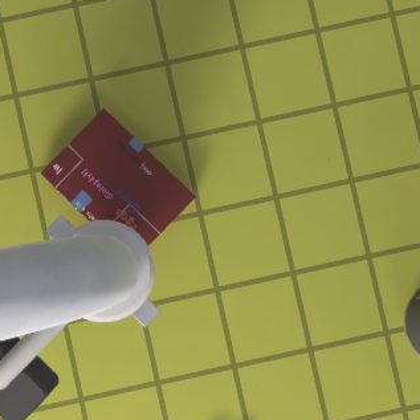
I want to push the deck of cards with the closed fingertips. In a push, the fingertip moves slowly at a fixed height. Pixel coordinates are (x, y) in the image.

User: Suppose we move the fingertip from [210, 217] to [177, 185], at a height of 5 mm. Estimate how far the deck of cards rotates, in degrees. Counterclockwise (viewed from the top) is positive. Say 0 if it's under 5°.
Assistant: 15
